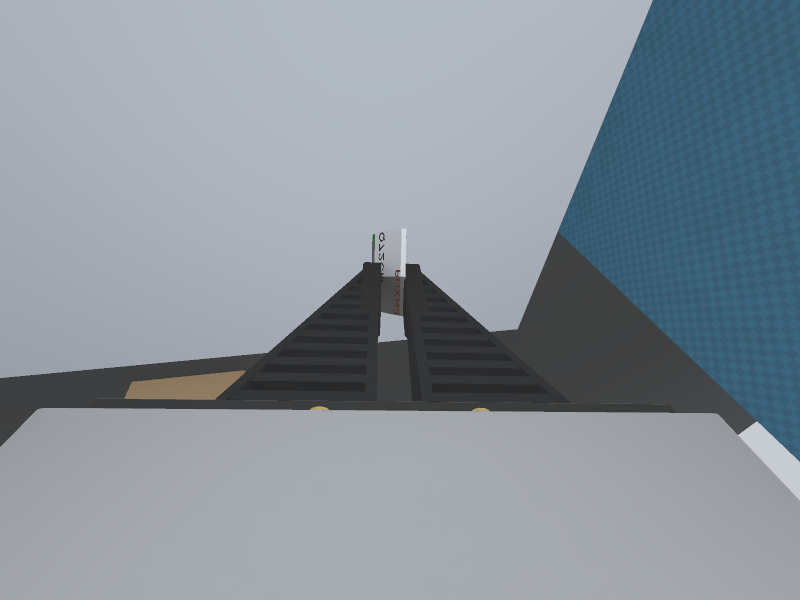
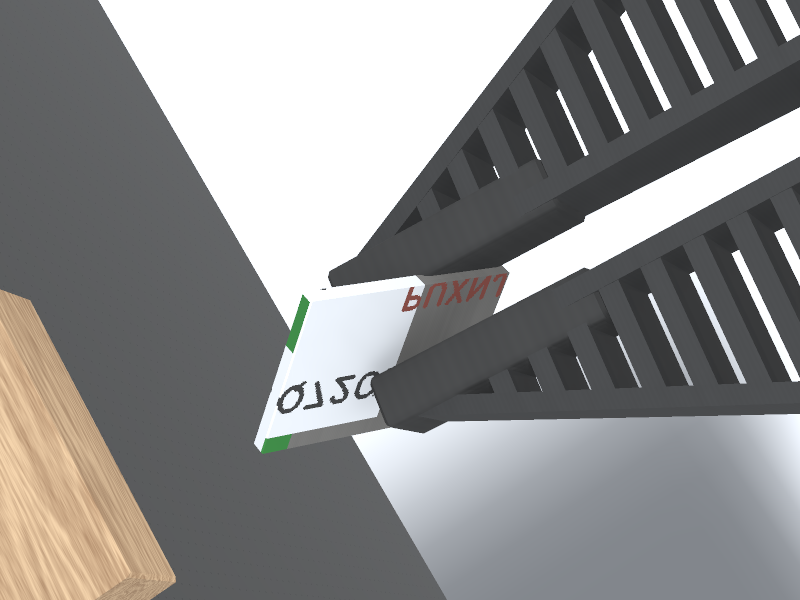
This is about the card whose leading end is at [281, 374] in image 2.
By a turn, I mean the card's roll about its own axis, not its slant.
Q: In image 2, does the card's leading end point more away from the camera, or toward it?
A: Toward
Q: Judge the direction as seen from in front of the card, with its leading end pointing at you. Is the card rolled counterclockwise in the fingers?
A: Yes
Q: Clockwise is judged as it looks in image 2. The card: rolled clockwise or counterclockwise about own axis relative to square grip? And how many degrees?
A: Counterclockwise, 27 degrees
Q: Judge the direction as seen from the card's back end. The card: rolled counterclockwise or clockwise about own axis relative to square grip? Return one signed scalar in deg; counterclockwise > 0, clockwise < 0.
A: -27
